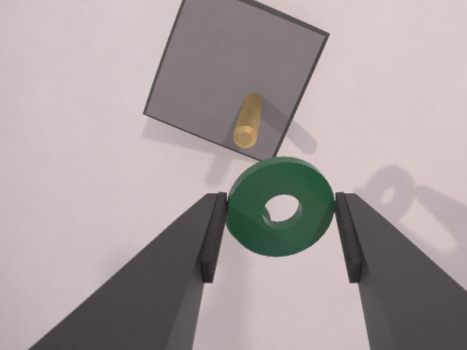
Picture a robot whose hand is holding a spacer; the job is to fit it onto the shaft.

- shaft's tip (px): [244, 138]
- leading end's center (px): [279, 204]
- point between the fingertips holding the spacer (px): [281, 202]
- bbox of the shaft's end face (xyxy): [237, 132, 251, 145]
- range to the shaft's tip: 17.3 cm
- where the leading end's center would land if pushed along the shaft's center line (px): [279, 137]
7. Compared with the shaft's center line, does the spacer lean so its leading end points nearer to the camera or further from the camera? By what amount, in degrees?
further, 2°
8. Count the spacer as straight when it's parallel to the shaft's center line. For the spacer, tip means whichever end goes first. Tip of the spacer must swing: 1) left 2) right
2
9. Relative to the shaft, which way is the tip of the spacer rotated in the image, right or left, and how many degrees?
Left, 10 degrees
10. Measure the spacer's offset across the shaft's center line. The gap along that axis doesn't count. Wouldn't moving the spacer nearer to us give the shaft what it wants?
No
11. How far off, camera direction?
2.1 mm too close to the camera.
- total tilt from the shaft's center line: 10°
